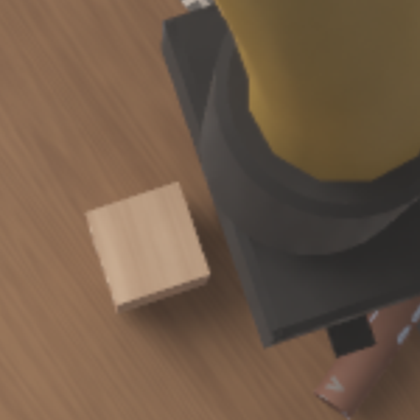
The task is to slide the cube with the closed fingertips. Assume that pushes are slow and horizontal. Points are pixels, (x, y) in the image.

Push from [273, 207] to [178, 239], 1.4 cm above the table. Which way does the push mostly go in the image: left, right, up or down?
left

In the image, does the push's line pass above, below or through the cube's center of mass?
Through it

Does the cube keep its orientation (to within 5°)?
Yes.
